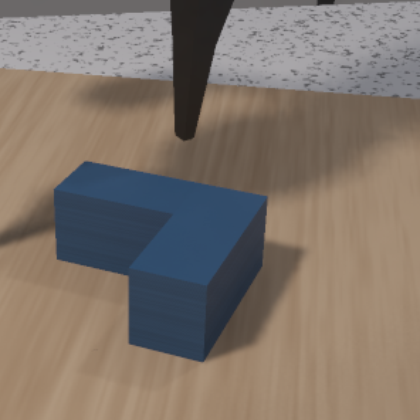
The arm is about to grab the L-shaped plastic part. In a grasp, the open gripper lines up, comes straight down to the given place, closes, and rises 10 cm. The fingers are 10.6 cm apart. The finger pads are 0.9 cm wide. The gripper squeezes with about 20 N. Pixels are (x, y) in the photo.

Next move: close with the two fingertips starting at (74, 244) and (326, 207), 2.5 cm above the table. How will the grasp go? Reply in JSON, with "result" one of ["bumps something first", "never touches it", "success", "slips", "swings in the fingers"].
{"result": "success"}
